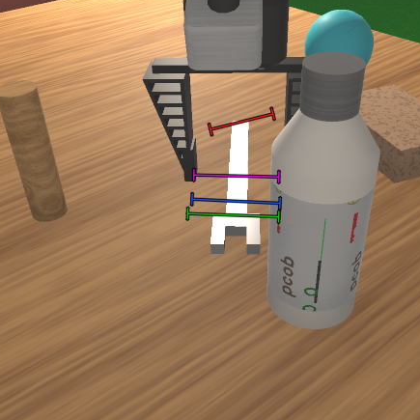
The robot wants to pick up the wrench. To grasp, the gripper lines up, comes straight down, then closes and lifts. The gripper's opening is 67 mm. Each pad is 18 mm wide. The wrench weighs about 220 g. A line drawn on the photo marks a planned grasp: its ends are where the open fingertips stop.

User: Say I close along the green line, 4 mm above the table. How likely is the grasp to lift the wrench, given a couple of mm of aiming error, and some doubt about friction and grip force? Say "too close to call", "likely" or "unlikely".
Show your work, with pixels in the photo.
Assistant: Open fingertips: (187, 213) and (278, 216)
Way in: clear.
The fingers overlap it by 5 mm from their tips.
Width at the pads: 33 mm
Once gripped, the pads press on it head-on.
Weight: about 220 g
Center of mass: (238, 182), 46 mm horizontally from the middle of where it's gripped
The pads can hold that.
Answer: likely
